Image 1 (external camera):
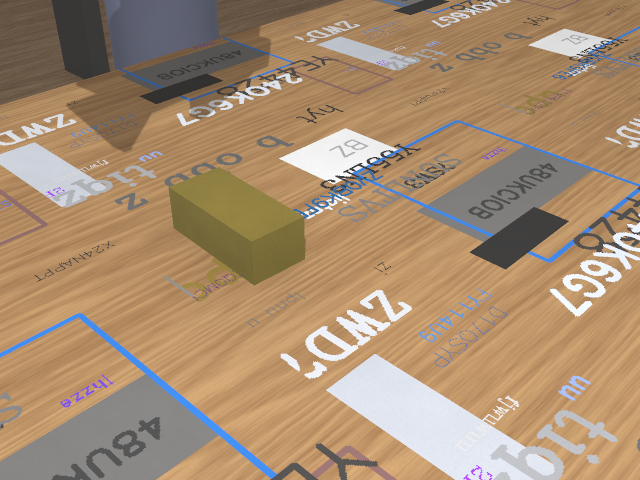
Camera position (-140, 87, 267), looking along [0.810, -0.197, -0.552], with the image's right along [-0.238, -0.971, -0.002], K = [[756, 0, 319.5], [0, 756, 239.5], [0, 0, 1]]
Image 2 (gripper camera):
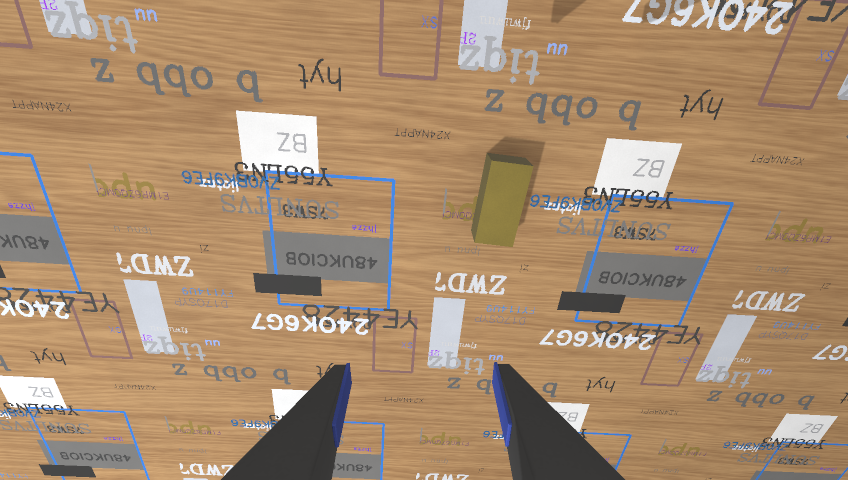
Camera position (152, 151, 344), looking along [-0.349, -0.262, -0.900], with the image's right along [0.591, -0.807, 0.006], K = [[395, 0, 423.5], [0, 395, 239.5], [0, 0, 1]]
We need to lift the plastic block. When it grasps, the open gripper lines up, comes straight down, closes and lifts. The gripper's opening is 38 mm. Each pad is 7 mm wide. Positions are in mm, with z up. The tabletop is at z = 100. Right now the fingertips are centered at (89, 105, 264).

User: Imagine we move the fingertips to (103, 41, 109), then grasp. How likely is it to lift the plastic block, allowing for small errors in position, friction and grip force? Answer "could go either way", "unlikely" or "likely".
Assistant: unlikely

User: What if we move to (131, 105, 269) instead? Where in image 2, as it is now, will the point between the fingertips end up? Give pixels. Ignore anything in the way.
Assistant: (536, 270)

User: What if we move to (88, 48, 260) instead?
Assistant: (567, 444)

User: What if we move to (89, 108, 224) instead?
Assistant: (413, 285)
